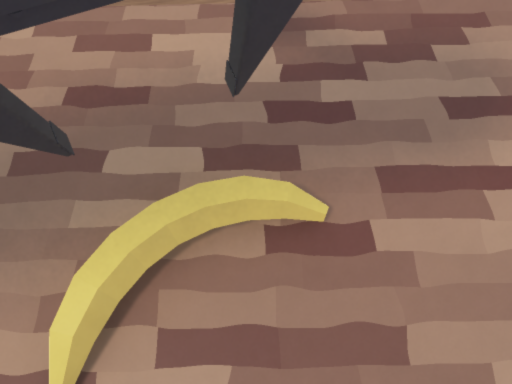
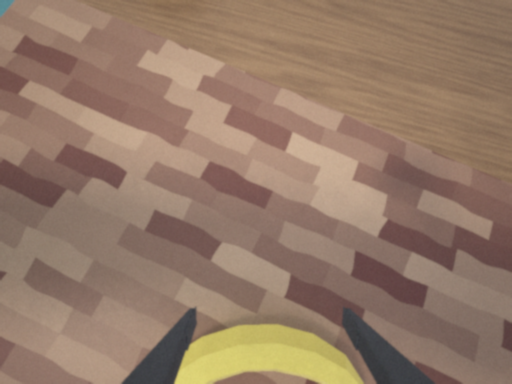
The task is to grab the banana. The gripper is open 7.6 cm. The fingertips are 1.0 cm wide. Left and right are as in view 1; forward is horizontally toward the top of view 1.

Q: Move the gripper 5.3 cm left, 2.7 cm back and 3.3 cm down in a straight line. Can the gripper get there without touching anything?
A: Yes.
